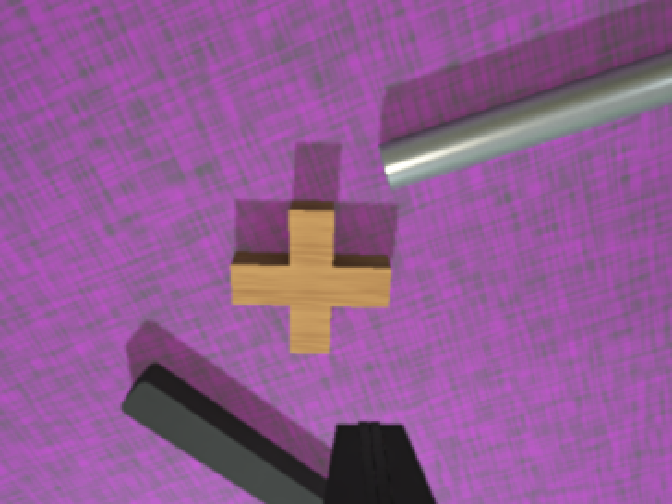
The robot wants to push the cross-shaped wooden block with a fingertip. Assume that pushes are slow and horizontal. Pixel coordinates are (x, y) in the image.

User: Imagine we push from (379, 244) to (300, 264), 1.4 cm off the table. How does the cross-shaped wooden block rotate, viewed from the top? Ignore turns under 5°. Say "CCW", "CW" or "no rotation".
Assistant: CCW
